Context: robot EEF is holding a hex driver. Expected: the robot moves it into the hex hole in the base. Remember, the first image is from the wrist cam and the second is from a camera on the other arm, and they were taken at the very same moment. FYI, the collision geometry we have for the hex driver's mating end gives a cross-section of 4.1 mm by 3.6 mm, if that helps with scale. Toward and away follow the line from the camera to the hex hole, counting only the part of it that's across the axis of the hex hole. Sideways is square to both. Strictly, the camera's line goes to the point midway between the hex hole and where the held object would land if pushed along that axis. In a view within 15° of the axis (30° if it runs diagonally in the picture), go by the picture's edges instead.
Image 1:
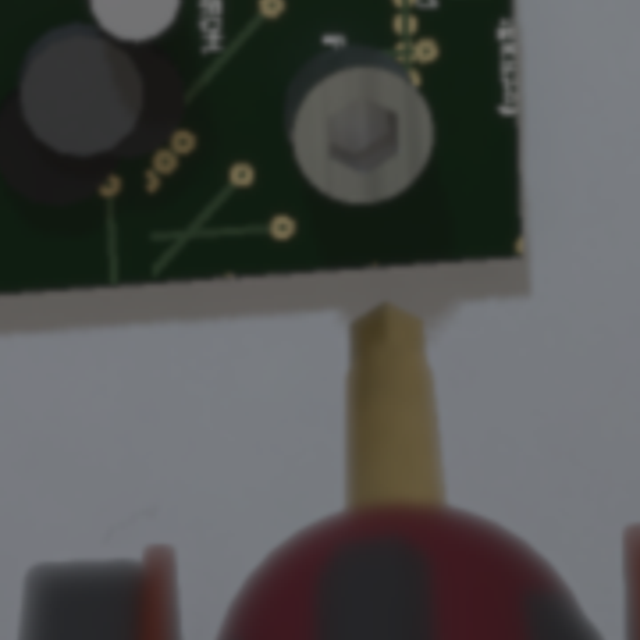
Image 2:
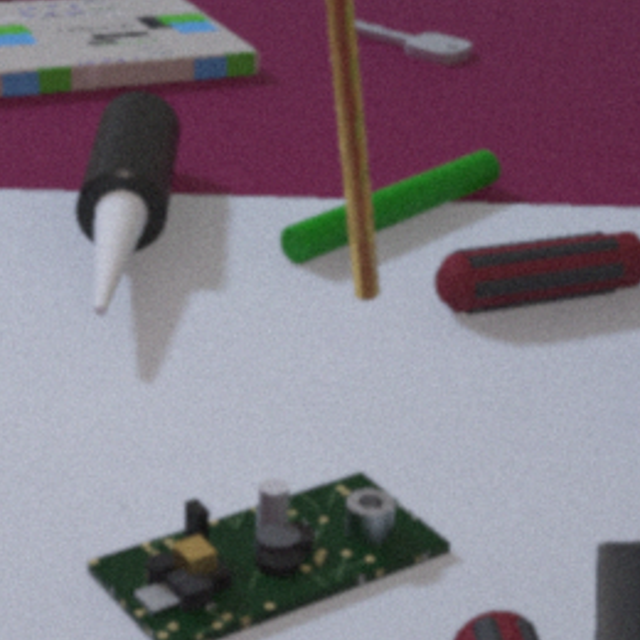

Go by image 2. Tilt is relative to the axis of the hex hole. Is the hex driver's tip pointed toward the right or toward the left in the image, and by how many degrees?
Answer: Toward the right, 8.5°

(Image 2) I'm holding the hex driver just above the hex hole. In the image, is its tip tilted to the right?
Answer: Yes

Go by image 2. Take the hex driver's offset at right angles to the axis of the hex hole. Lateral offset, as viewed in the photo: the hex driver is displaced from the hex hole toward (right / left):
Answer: Left

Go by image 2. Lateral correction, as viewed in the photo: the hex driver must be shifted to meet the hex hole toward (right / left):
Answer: Right

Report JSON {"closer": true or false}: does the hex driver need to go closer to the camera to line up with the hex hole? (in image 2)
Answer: {"closer": false}

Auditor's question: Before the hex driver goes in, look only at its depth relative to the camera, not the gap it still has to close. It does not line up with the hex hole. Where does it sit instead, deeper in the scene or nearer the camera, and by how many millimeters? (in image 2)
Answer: Nearer the camera, 2.2 mm

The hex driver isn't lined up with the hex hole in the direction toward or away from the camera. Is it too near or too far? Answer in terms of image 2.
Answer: Too near
